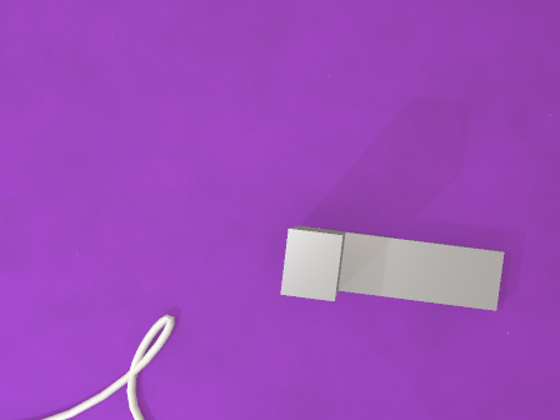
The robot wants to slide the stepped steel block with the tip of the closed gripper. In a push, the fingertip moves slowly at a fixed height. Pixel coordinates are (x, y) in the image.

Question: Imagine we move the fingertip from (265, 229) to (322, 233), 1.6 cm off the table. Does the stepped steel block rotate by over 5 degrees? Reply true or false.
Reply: true
